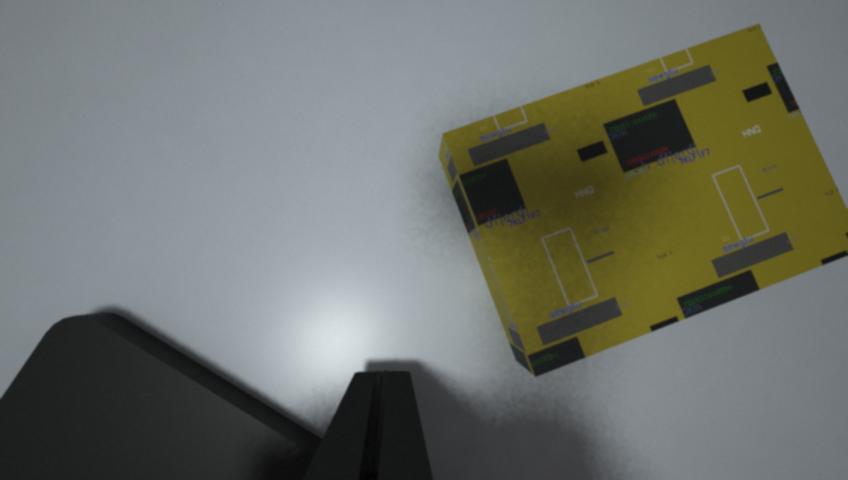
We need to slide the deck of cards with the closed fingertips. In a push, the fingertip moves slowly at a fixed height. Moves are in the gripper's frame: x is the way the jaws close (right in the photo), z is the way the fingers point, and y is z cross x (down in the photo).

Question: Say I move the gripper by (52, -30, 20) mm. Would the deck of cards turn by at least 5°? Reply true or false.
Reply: false
